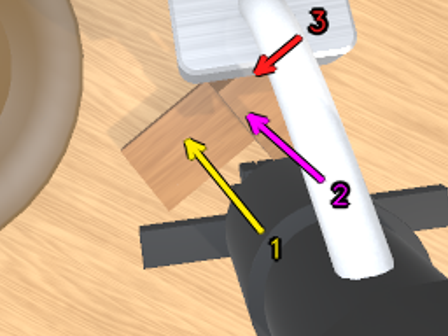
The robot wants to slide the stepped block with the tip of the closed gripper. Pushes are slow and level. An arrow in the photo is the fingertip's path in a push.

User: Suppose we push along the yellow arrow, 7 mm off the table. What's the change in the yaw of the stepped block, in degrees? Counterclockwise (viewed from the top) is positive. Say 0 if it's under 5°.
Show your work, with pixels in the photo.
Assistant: The push goes from (260, 230) to (188, 142).
In the photo, it goes mostly up.
The center of mass is at (242, 109). Projected to the push's height, it's at (236, 103).
The push's line passes left of the center of mass.
Pushing up, left of the center of mass, turns it clockwise.
Answer: -30
